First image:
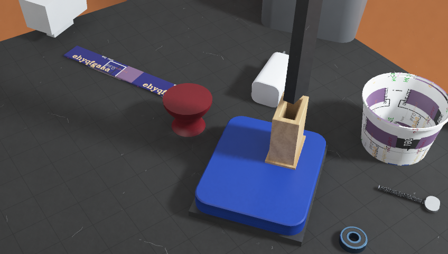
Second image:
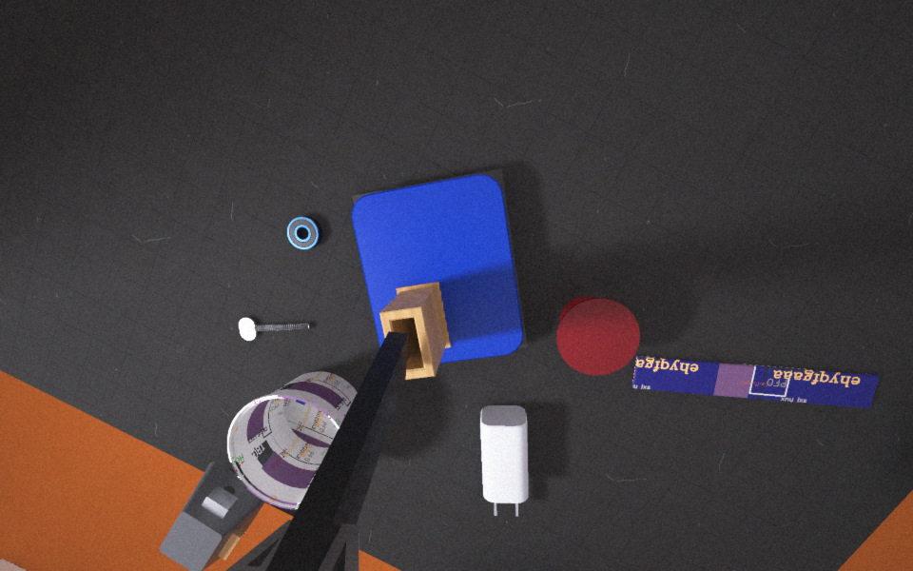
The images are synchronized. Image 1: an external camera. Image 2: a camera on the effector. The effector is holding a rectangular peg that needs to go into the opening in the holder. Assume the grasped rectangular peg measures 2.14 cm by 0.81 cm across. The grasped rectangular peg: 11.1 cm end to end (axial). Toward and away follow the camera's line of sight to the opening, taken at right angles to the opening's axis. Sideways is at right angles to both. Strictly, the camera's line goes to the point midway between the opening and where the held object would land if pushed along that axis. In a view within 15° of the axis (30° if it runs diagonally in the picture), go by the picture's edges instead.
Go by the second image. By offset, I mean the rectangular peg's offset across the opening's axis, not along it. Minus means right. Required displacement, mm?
-1 mm
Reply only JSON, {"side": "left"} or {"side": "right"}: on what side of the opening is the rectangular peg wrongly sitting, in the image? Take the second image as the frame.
{"side": "left"}
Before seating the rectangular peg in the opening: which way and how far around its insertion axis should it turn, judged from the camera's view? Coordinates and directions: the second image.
counterclockwise 16°
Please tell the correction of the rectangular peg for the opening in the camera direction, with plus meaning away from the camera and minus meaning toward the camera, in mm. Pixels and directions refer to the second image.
-2 mm
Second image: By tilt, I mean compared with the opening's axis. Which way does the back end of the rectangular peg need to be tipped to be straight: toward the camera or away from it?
The back end needs to be tipped toward the camera.
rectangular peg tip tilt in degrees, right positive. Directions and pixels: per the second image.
-5
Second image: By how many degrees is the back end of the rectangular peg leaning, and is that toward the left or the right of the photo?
5°, toward the right.
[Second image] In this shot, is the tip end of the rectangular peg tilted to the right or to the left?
It's tilted to the left.
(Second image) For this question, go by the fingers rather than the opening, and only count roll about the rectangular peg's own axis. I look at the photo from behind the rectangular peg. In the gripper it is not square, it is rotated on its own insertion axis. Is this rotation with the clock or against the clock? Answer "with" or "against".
with
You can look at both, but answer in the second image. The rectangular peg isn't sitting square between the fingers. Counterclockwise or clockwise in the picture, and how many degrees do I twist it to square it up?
Counterclockwise, 5°
